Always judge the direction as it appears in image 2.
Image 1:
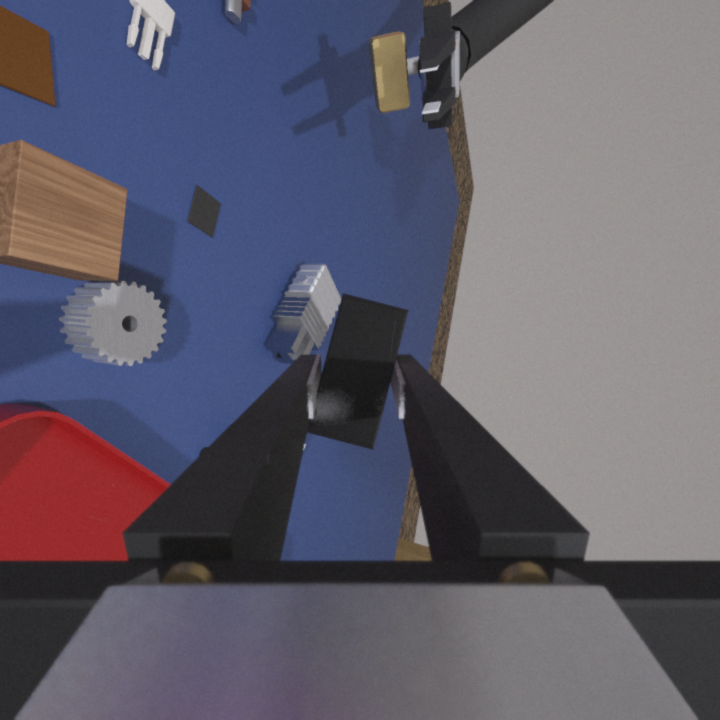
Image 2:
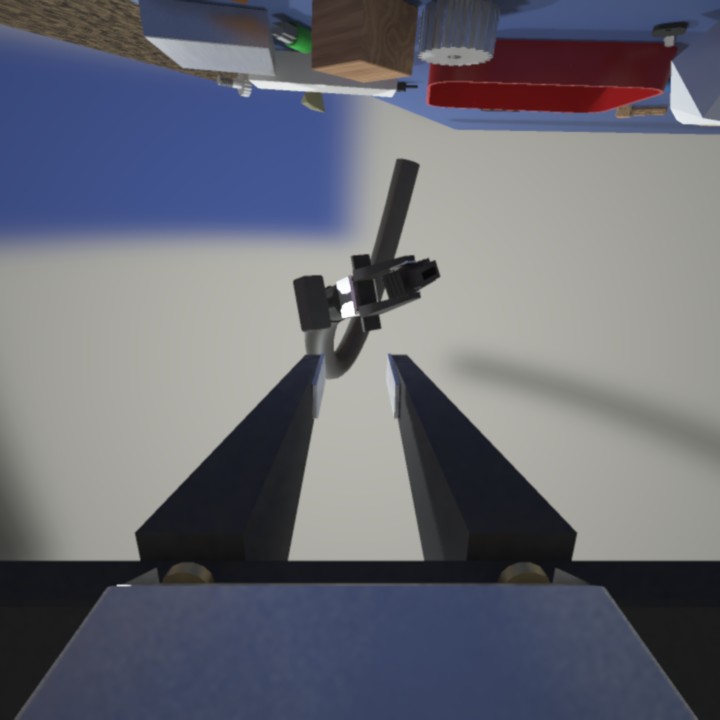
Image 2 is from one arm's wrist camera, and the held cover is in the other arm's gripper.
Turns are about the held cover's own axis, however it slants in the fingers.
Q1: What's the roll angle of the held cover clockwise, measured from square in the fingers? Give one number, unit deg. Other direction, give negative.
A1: -15
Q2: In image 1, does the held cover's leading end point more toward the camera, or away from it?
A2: Away
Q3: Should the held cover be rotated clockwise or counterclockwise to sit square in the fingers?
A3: Clockwise
